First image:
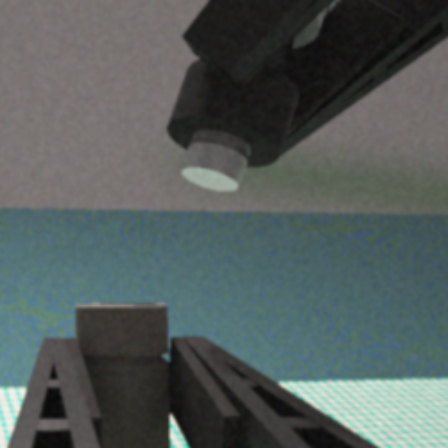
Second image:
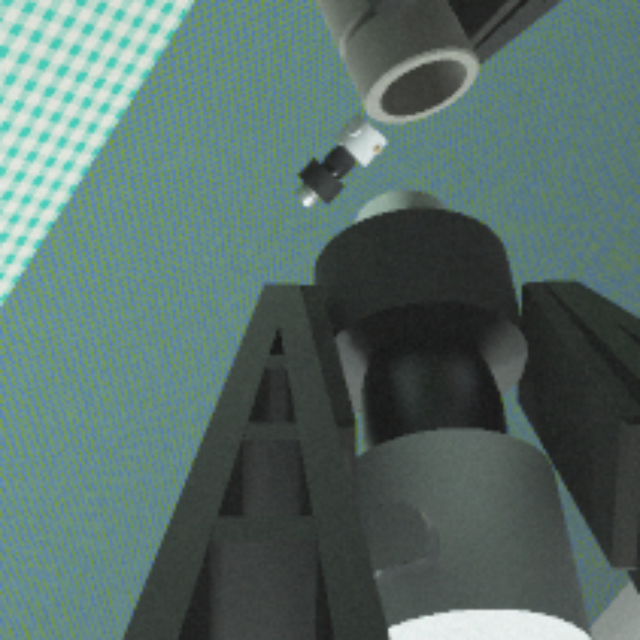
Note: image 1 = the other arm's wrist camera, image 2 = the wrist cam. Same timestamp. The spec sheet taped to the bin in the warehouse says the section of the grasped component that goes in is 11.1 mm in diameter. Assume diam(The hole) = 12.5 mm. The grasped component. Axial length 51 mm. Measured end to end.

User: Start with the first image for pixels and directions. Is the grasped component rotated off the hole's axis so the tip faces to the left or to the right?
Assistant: left
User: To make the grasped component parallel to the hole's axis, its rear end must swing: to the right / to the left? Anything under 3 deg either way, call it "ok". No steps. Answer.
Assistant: left
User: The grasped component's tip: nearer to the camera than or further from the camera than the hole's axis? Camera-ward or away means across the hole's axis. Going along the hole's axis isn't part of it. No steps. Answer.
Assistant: further
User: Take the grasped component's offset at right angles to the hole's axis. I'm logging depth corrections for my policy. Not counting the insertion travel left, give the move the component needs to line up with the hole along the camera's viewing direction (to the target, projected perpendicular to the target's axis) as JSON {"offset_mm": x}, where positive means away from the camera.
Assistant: {"offset_mm": -9}
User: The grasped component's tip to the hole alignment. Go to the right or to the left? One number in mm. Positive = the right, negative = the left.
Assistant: -16
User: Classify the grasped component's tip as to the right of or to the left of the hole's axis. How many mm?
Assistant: 16 mm right
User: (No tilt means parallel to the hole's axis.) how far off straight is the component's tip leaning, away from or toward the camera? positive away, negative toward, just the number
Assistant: -10.6°
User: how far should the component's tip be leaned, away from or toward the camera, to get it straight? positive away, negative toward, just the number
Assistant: +10.6°
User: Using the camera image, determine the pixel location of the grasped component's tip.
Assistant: (209, 179)
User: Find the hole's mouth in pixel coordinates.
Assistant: (120, 304)
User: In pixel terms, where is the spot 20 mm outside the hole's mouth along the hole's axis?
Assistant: (118, 193)
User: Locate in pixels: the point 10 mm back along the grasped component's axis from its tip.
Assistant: (225, 131)
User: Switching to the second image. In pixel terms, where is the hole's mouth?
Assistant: (423, 88)
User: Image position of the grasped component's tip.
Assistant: (402, 221)
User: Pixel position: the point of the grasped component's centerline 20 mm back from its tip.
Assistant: (424, 366)
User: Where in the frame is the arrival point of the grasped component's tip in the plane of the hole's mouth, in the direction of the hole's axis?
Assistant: (331, 63)
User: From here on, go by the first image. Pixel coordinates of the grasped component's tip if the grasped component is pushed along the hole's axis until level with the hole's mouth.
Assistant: (212, 303)
